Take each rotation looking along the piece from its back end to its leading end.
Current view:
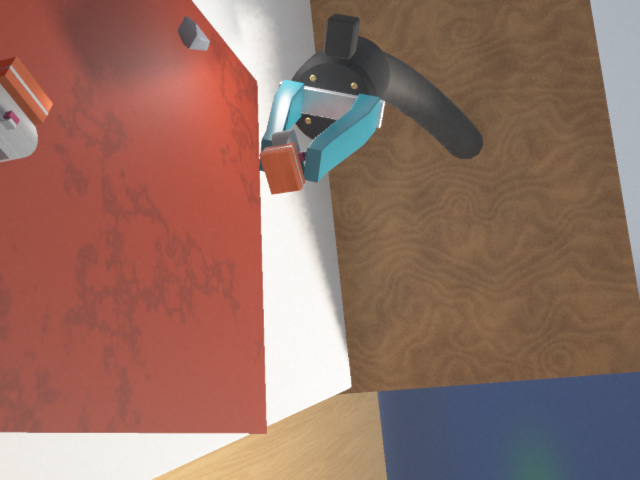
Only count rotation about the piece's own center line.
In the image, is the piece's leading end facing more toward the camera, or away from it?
toward
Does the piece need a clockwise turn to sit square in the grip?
no
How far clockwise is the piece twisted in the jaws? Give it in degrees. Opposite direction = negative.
22
